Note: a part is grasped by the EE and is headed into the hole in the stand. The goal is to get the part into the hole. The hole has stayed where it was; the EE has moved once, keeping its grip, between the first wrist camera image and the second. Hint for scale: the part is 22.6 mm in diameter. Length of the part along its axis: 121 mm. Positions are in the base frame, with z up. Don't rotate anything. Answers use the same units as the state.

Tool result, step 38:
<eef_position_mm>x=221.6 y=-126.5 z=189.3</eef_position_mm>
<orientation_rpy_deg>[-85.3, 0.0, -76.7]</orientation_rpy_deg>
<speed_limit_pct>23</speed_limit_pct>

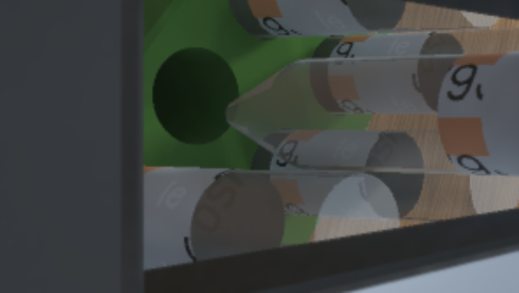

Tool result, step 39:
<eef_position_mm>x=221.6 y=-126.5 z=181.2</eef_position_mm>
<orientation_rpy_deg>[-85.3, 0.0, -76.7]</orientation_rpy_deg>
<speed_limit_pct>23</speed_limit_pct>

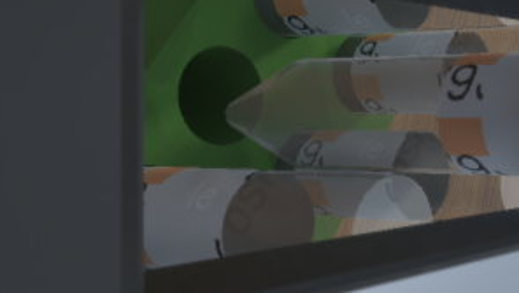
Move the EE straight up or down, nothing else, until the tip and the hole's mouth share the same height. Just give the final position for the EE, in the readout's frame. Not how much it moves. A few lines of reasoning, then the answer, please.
Now at x=221.6 y=-126.5 z=181.2
Move by x=0.0 y=0.0 z=-18.5
x: 221.6 + 0.0 = 221.6
y: -126.5 + 0.0 = -126.5
z: 181.2 - 18.5 = 162.7
So: x=221.6 y=-126.5 z=162.7

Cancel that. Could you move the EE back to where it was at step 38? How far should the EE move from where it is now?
x=0.0 y=0.0 z=8.1
